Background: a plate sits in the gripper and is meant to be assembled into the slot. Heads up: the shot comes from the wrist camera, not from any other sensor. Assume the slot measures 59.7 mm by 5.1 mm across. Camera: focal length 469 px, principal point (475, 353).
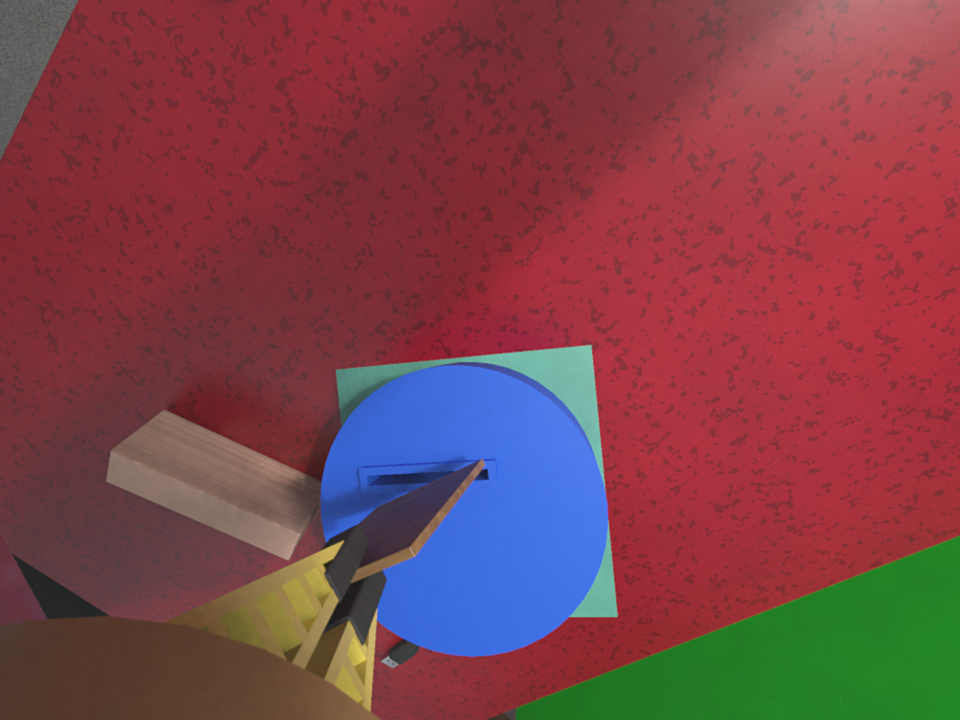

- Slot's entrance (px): (426, 477)
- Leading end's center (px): (429, 486)
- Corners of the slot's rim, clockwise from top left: (366, 475), (487, 469), (488, 479), (367, 486)
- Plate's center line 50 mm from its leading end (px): (377, 538)
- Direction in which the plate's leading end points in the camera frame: [0.27, -0.09, 0.96]
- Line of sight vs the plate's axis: 30 degrees
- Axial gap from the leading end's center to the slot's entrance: 10.9 mm
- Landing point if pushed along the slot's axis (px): (435, 479)
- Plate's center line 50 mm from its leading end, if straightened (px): (391, 531)
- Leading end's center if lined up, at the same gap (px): (419, 484)

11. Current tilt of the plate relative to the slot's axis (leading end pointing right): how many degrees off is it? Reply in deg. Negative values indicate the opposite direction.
6

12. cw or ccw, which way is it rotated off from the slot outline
ccw

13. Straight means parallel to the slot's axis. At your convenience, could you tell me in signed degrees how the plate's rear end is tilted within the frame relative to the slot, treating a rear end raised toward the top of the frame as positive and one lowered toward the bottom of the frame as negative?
-4°
